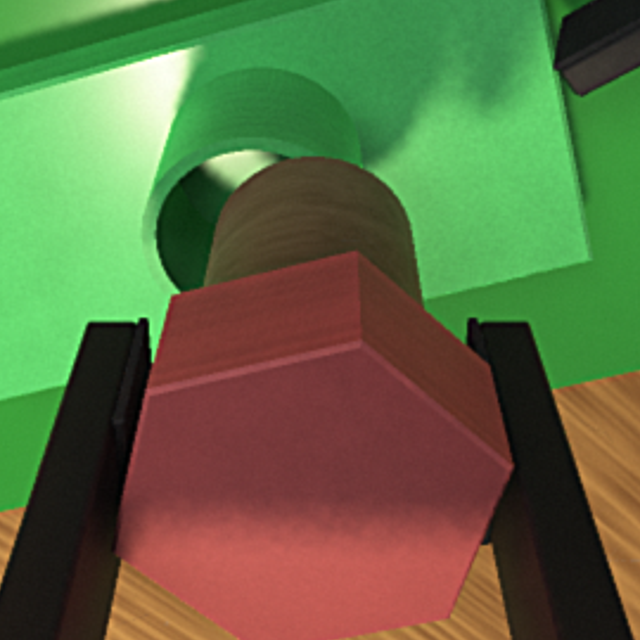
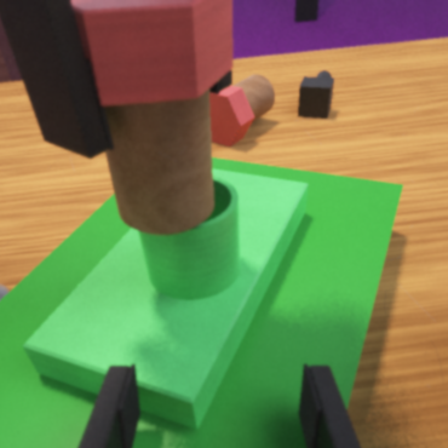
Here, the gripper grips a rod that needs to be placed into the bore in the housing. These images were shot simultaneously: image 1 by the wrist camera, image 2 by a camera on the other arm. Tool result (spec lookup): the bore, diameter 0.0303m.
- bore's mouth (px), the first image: (255, 241)
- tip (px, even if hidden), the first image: (314, 241)
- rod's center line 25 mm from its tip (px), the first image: (311, 332)
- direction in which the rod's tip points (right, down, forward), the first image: [0.02, -0.43, 0.90]
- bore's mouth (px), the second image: (185, 199)
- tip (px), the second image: (167, 211)
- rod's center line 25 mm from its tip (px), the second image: (157, 133)
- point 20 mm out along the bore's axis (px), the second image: (178, 140)
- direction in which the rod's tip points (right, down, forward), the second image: [0.03, 0.70, 0.71]
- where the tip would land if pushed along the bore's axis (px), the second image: (167, 212)
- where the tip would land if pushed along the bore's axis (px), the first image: (314, 239)
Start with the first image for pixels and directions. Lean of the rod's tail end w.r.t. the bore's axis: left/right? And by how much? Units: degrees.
1° left
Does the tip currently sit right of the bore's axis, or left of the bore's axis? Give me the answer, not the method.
right
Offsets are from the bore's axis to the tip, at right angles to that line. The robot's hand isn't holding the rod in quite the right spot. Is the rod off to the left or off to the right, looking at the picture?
It's off to the right.
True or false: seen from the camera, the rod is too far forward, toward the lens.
True
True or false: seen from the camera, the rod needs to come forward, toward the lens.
False
